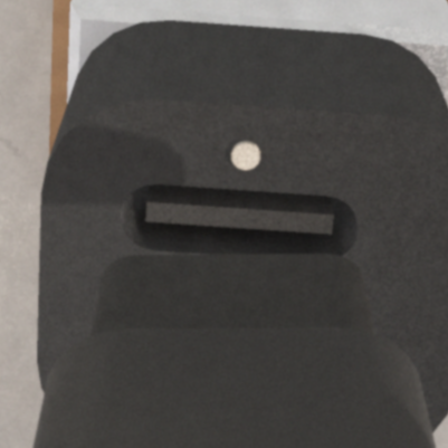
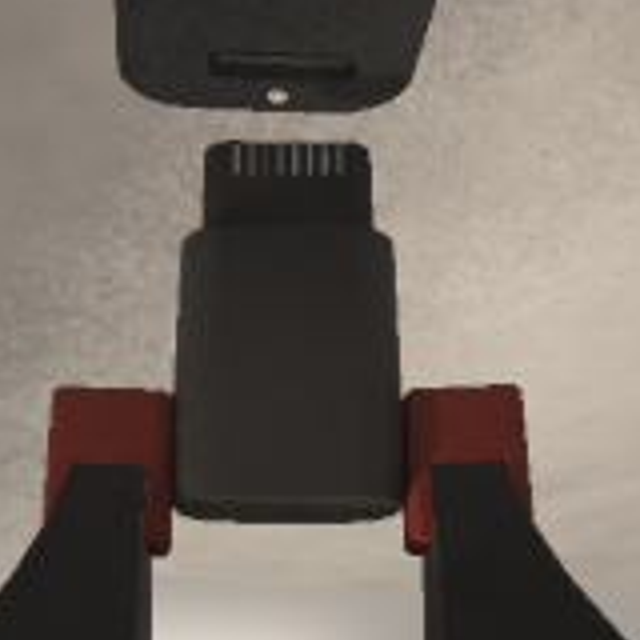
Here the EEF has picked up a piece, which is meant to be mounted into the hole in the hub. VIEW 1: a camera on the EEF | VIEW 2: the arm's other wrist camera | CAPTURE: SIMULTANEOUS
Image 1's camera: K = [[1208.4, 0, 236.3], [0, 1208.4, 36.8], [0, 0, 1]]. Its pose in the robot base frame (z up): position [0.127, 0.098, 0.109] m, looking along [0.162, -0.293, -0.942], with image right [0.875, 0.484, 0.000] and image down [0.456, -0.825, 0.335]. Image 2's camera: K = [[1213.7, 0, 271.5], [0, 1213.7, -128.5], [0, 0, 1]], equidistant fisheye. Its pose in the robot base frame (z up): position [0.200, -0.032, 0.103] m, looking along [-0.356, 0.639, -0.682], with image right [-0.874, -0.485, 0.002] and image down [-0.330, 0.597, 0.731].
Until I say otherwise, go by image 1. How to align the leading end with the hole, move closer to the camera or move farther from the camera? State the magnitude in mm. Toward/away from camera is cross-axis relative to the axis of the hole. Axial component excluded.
0.9 mm farther
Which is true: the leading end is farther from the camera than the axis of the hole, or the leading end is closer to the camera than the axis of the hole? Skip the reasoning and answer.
Closer
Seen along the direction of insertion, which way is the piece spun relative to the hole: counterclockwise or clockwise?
It's spun counterclockwise.
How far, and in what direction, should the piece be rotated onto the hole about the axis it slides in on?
4 degrees clockwise
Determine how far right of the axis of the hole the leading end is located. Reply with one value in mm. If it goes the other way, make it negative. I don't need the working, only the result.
-0.5
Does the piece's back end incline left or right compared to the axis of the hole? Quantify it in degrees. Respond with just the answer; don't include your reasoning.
1° right
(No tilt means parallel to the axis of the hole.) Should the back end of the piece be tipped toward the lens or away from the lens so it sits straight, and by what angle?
Toward the lens, 2°
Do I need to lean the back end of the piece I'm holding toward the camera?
Yes.
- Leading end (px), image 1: x=232, y=287
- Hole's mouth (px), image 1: x=239, y=223
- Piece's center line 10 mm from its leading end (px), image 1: x=233, y=387
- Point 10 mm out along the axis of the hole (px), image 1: x=240, y=298
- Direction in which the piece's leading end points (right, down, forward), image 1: [-0.01, -0.37, 0.93]
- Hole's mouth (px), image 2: x=282, y=66
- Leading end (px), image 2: x=287, y=153
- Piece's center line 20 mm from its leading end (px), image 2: x=287, y=331
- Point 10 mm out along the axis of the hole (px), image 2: x=282, y=148
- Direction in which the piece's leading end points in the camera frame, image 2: [0.01, -0.70, 0.71]
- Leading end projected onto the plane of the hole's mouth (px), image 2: x=286, y=71
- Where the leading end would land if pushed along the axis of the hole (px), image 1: x=232, y=212
